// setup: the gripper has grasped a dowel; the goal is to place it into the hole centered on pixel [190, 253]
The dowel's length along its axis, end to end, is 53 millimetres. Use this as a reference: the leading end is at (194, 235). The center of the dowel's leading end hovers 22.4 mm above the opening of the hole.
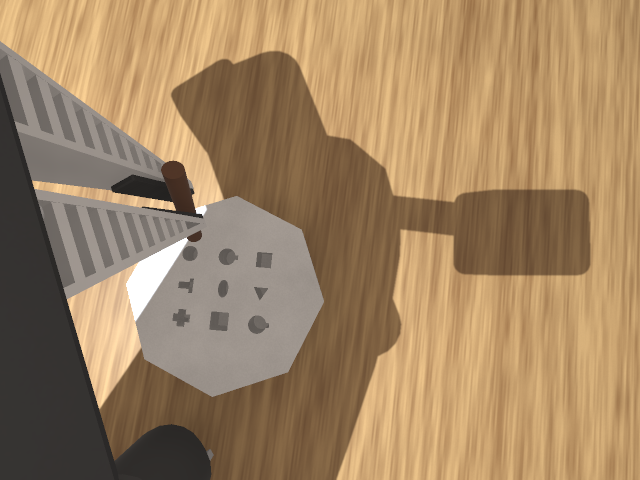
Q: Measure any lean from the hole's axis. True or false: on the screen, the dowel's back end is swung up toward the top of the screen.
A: True
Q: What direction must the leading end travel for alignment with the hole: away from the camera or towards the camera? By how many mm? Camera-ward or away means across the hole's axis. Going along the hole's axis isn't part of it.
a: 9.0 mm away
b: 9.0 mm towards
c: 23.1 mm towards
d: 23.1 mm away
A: a
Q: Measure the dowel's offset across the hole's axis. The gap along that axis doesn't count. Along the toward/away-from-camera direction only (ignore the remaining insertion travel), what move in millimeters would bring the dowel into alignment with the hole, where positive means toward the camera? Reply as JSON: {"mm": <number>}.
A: {"mm": -9.0}
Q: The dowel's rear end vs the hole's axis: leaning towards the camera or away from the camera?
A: towards
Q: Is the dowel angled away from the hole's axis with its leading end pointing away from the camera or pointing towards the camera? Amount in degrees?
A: away, 10°
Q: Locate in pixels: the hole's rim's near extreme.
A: (197, 255)
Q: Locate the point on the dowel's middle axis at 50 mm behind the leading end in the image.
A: (175, 175)
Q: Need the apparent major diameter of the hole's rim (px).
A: 16 px
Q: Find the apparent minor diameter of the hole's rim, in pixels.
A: 15 px
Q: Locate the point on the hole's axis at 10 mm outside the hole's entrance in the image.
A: (182, 252)
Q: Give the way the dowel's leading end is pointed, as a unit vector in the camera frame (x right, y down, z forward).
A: [-0.23, 0.39, 0.89]
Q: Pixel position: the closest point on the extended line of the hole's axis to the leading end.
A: (170, 250)
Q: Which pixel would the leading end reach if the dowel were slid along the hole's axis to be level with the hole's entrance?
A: (210, 240)
